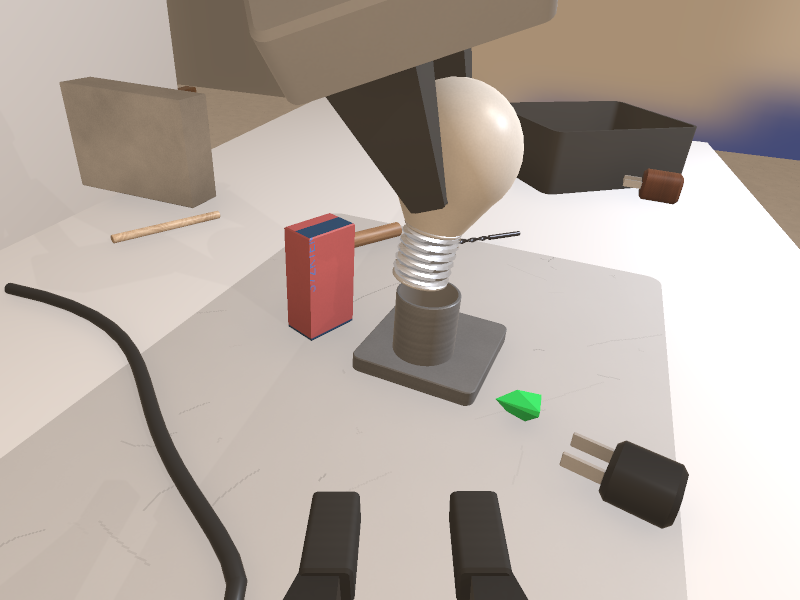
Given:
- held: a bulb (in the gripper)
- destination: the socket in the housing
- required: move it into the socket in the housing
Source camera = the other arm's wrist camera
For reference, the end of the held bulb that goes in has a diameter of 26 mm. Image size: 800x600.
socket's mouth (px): (429, 292)
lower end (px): (419, 278)
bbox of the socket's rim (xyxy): [399, 278, 458, 307]
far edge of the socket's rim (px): (430, 278)
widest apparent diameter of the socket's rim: 59 px
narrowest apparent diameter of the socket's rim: 29 px
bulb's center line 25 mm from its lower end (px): (433, 226)
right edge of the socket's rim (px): (458, 294)
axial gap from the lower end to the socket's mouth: 7.3 mm
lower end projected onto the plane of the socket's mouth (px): (418, 292)
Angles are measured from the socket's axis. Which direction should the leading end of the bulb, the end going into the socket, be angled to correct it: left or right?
right
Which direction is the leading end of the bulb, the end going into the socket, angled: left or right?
left
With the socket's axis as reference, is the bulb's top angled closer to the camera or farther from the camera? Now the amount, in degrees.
4° farther
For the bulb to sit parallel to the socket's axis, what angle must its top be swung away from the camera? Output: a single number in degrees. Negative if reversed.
-4
